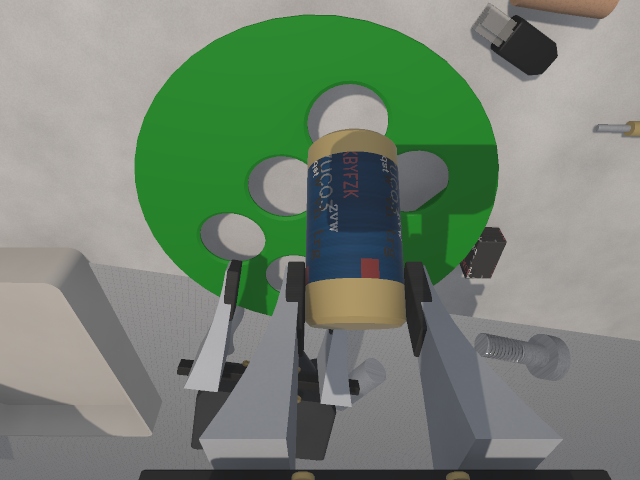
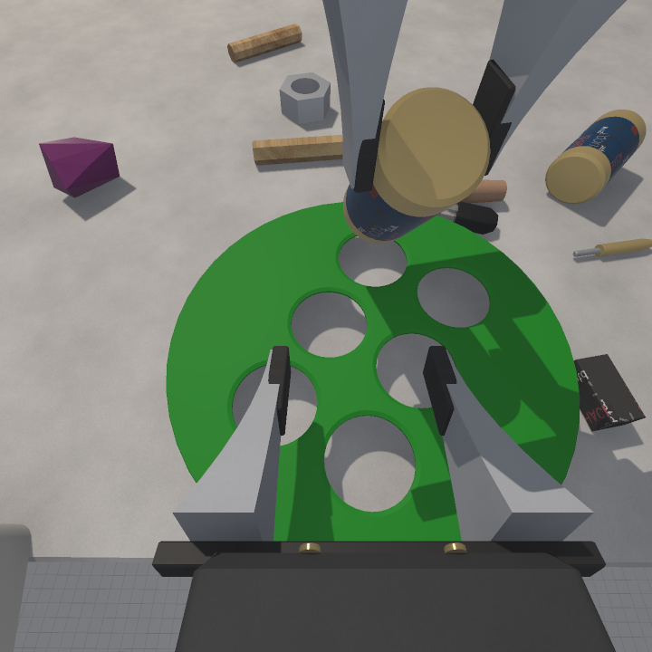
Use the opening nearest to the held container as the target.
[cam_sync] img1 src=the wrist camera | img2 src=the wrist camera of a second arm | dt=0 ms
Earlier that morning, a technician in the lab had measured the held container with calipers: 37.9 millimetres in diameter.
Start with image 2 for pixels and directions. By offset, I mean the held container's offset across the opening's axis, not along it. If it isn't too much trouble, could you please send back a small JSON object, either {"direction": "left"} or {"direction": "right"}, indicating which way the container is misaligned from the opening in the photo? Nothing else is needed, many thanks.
{"direction": "left"}
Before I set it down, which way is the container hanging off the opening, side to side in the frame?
Left
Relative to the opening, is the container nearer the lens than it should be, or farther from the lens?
Farther
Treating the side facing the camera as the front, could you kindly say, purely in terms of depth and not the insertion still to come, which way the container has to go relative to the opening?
Toward the front
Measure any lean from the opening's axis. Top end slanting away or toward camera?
toward
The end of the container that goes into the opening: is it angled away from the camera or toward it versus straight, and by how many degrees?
Away from the camera, 30.3°
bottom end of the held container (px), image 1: (352, 150)
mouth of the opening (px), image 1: (347, 126)
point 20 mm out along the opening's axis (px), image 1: (350, 144)
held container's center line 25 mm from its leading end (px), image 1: (352, 204)
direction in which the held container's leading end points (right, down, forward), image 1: [0.01, -0.96, 0.29]
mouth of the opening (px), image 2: (372, 257)
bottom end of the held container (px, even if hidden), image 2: (378, 207)
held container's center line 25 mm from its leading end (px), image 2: (392, 192)
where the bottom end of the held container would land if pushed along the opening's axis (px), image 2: (370, 251)
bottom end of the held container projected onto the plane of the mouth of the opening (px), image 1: (347, 117)
